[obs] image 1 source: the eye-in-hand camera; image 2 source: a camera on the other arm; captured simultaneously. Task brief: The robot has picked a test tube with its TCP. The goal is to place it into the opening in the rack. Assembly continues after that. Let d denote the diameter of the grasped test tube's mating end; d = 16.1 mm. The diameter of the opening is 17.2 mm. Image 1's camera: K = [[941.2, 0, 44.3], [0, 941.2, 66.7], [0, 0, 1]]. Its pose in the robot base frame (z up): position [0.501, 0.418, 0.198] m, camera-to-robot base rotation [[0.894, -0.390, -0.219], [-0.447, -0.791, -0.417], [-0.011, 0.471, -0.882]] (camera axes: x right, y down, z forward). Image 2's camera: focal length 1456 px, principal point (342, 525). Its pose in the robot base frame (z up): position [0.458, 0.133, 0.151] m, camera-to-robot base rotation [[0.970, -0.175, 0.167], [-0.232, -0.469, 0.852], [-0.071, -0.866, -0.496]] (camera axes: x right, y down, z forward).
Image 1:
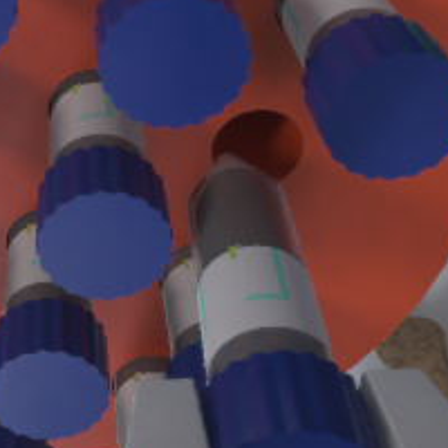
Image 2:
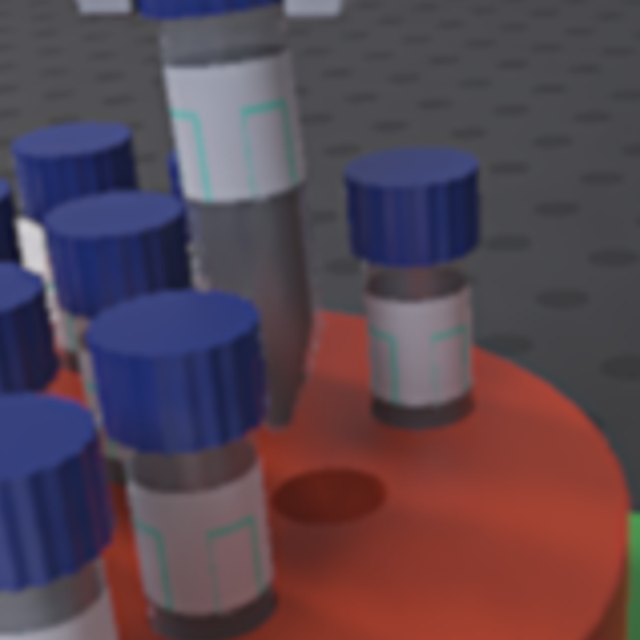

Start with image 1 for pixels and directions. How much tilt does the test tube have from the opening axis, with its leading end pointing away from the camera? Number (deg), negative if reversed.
4
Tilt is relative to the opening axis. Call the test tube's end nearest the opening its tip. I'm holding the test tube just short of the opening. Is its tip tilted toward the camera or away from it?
Away from the camera.
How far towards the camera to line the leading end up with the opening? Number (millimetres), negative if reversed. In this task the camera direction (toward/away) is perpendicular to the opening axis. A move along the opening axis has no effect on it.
-5
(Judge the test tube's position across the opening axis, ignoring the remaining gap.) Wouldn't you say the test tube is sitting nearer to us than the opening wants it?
Yes
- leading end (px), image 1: (227, 163)
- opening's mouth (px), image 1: (257, 149)
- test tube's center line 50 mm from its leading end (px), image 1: (269, 366)
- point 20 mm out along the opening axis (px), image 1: (279, 214)
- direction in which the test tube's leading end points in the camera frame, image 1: [0.07, -0.43, 0.90]
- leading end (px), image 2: (280, 427)
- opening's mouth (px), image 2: (329, 495)
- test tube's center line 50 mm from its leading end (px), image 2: (228, 71)
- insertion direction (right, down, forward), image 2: [0.07, 0.87, 0.50]
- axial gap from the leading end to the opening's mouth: 9 mm
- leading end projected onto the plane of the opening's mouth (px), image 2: (286, 483)
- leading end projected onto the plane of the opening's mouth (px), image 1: (219, 135)
